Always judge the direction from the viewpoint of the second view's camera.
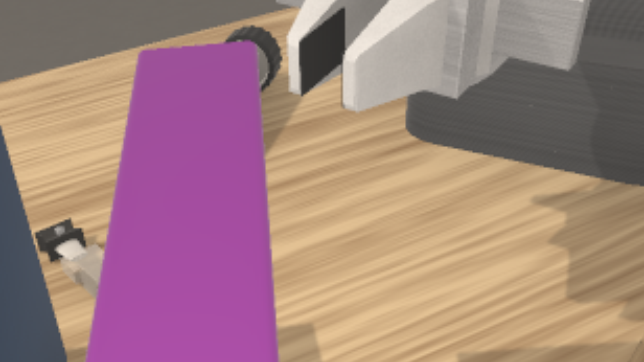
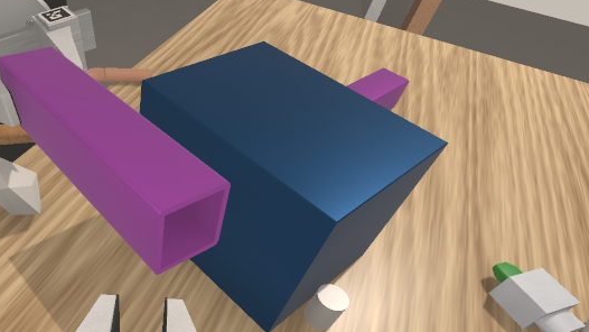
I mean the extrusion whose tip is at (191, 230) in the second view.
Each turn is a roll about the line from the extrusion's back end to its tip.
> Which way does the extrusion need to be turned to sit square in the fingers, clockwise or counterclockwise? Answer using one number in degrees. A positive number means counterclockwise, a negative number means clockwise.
7
